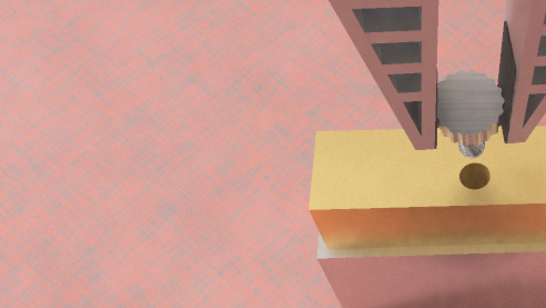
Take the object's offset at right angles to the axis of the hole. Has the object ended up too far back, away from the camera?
Yes
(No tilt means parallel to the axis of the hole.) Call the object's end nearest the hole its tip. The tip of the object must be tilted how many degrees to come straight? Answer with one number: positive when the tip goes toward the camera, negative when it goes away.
+10°
